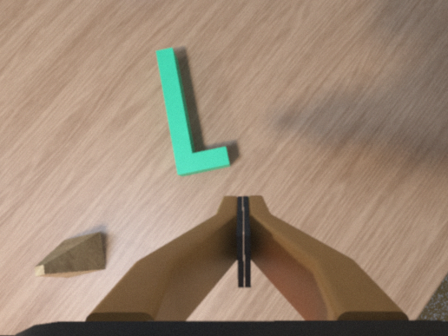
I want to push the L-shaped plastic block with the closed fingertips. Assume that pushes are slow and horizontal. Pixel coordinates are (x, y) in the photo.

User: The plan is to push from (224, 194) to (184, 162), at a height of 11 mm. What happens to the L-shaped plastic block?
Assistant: It slides, and turns clockwise by about 10° (seen from above).
